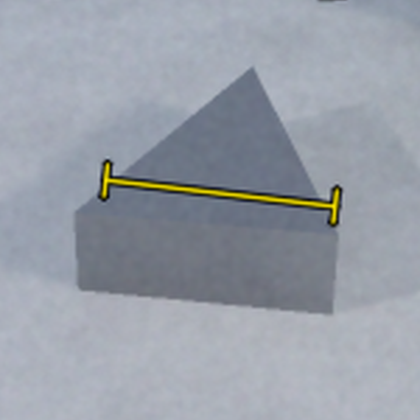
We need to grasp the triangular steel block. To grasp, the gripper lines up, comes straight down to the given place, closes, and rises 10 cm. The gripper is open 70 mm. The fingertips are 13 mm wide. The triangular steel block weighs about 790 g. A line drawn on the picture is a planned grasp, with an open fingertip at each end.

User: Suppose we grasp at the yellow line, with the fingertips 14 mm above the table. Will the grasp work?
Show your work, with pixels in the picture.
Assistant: Open fingertips: [105, 180] and [335, 206]
Way in: clear.
The fingers overlap it by 11 mm from their tips.
Width at the pads: 51 mm
Once gripped, the pads press on it about 15° from head-on.
Weight: about 790 g
Center of mass: [222, 198], 1 mm horizontally from the middle of where it's gripped
The pads can hold that.
Answer: Yes.
